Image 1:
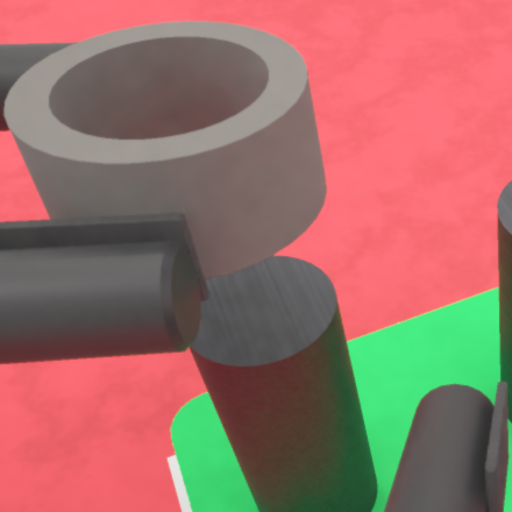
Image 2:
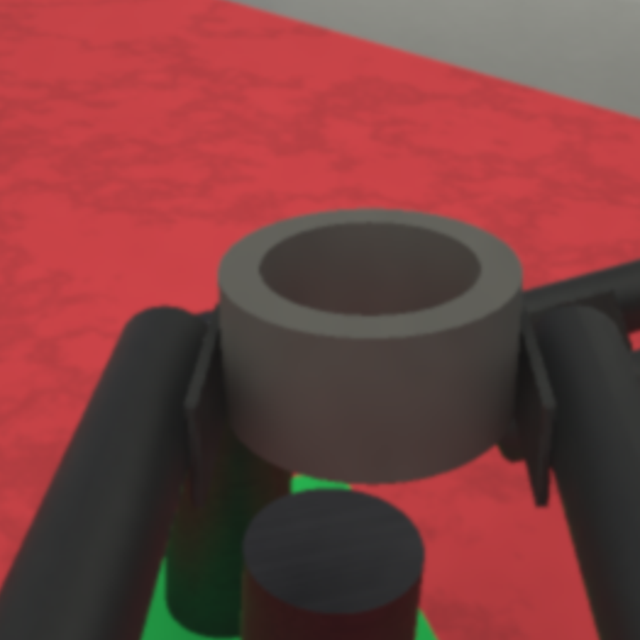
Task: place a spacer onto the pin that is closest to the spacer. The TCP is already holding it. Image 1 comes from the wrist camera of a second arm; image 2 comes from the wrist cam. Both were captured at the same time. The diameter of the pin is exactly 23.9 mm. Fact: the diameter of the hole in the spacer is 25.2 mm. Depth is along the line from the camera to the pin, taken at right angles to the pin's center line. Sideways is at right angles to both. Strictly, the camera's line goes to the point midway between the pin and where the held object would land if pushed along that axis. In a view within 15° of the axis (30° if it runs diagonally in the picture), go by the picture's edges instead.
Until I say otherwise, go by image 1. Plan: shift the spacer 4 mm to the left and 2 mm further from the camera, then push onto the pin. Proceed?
No. That move goes the wrong way. Swing the spacer's tail end 3.7° nearer to the camera, pivoting on its bottom. Move the spacer 4 mm to the right and 2 mm further from the camera. Then guide it straight on.
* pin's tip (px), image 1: [260, 307]
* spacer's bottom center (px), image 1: [197, 200]
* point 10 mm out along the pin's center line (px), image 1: [246, 262]
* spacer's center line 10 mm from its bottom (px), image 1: [178, 137]
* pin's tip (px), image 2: [334, 545]
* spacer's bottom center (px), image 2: [370, 397]
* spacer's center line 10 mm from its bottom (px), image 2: [370, 323]
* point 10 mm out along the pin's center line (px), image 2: [339, 483]
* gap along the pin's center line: 25 mm
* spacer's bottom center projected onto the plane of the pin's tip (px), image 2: [356, 561]
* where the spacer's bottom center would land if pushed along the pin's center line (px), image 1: [239, 322]
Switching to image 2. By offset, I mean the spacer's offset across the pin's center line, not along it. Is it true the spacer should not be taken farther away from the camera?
No
